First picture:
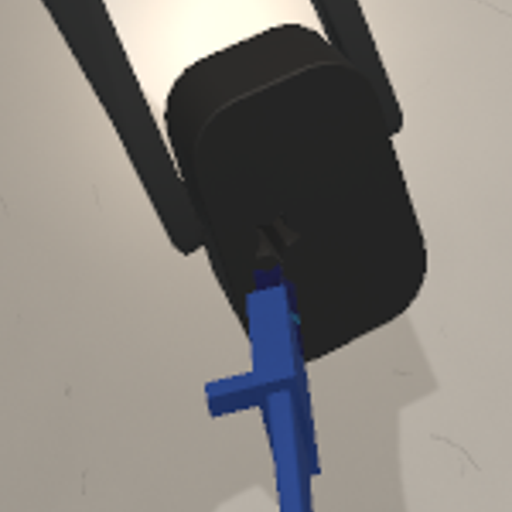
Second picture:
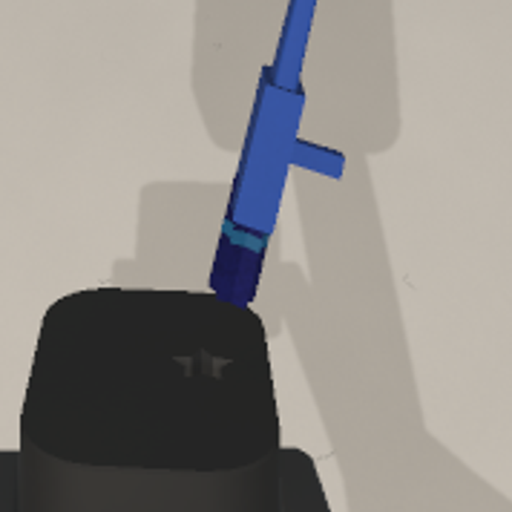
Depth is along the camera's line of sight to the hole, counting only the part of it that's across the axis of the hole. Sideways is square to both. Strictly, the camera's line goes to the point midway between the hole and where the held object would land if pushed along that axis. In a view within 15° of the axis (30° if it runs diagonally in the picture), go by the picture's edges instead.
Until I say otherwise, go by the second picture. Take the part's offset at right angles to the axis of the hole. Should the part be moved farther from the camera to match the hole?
No

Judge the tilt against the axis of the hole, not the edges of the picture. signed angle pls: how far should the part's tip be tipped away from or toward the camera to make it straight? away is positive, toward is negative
+4.5°

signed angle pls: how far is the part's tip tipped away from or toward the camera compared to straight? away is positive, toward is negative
-4.5°

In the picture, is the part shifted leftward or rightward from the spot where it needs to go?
It's shifted rightward.

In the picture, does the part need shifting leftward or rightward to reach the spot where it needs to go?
It needs shifting leftward.

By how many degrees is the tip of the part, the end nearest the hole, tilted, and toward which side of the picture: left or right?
15.1° to the left

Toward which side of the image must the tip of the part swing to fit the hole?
Right
